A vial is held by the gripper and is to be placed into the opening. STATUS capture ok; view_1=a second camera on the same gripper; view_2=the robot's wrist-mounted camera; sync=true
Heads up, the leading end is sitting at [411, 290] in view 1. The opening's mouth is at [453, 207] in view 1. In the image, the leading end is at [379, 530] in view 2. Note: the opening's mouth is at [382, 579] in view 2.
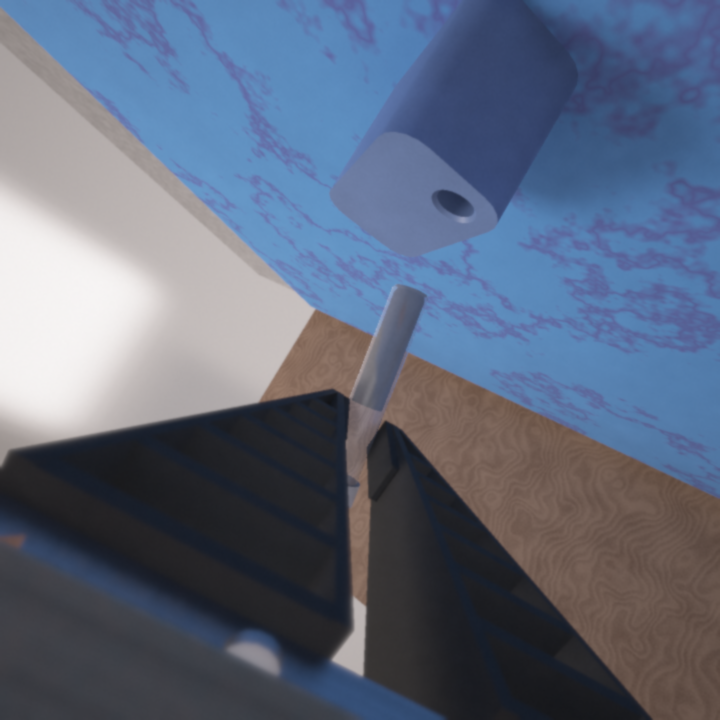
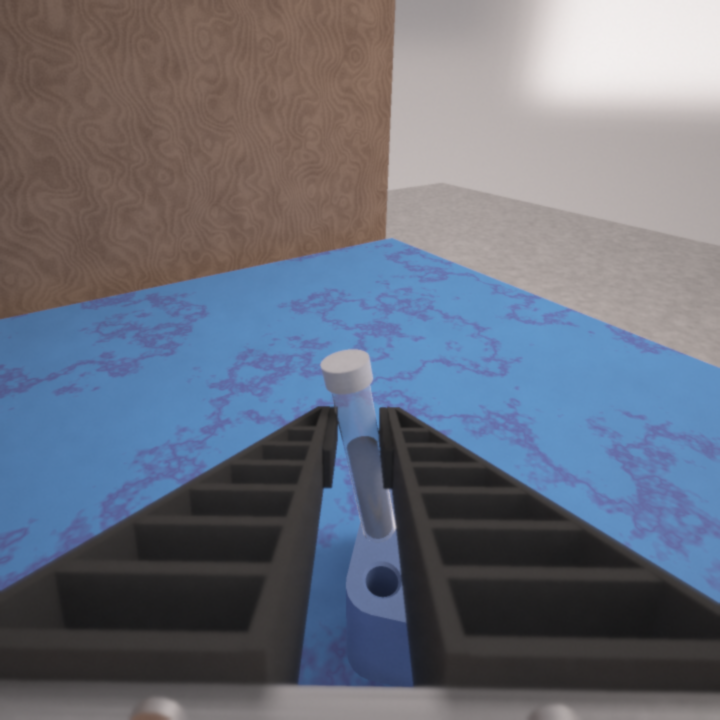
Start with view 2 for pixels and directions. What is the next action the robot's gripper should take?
Tilt the vial's rear end 10 degrees right and 4 degrees closer to the camera, pivoting on its leading end. Shift the vial 2.0 mm right. Then push it straight in.
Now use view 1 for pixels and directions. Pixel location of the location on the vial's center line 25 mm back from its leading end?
[381, 368]
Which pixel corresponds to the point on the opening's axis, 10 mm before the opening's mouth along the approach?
[437, 234]
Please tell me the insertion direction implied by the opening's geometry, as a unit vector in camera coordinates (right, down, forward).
[0.51, -0.86, 0.10]
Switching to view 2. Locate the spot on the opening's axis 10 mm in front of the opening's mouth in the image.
[383, 563]
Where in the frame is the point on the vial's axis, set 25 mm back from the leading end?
[368, 475]
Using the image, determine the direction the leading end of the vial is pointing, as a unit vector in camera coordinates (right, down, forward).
[0.17, 0.88, 0.45]
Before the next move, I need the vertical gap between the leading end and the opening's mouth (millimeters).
29.3
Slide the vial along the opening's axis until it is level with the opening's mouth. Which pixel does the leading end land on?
[376, 579]
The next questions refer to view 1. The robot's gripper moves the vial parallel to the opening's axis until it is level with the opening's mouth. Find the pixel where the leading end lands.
[458, 210]
